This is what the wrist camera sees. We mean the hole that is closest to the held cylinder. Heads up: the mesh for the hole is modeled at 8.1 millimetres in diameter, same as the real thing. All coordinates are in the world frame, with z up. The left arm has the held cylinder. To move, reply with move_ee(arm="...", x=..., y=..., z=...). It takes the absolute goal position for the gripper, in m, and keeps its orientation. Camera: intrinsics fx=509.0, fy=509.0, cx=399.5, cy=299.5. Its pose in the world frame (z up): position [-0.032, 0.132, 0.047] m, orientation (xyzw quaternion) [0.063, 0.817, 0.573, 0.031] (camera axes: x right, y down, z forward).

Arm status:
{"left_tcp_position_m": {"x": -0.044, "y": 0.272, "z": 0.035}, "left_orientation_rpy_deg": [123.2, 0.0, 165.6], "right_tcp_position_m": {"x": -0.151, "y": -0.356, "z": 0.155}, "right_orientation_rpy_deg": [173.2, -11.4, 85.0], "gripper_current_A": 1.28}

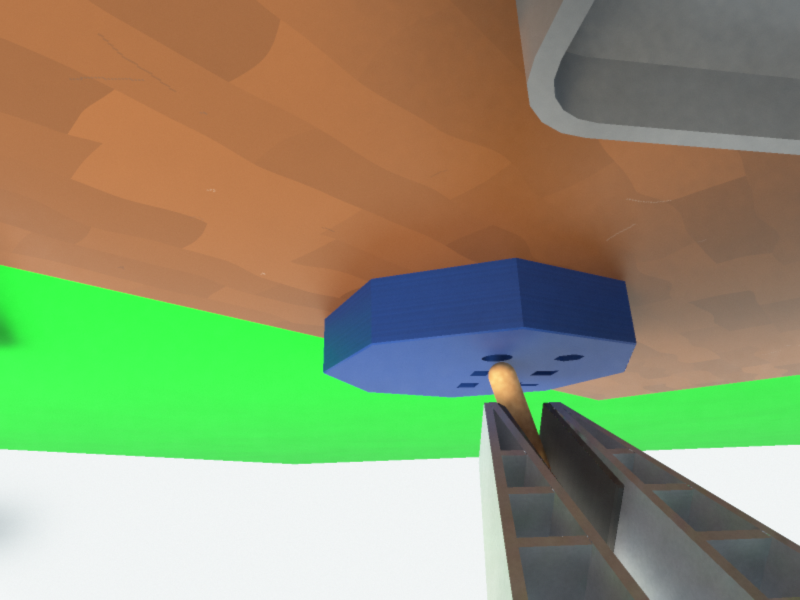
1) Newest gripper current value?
1.28 A
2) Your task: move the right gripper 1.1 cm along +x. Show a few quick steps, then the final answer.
Now at {"x": -0.151, "y": -0.356, "z": 0.155}
Move by {"x": 0.011, "y": 0.000, "z": 0.000}
x: -0.151 + 0.011 = -0.140
y: -0.356 + 0.000 = -0.356
z: 0.155 + 0.000 = 0.155
Final answer: move_ee(arm="right", x=-0.140, y=-0.356, z=0.155)
